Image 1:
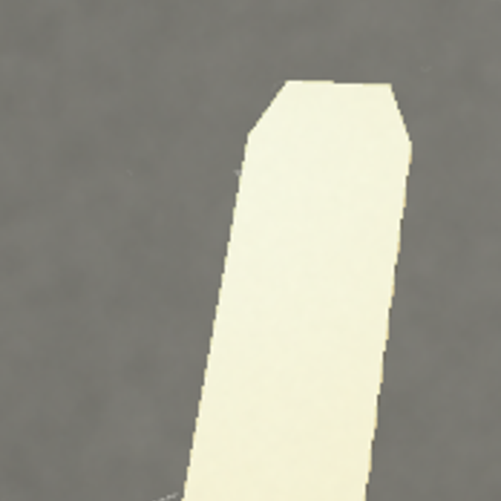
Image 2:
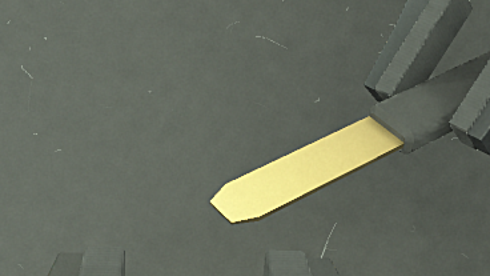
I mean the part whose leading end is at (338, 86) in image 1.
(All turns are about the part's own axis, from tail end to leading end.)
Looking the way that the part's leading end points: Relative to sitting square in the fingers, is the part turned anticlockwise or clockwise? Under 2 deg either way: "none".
anticlockwise
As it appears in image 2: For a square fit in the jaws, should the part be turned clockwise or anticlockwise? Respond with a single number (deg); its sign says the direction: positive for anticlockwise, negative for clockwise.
6.0
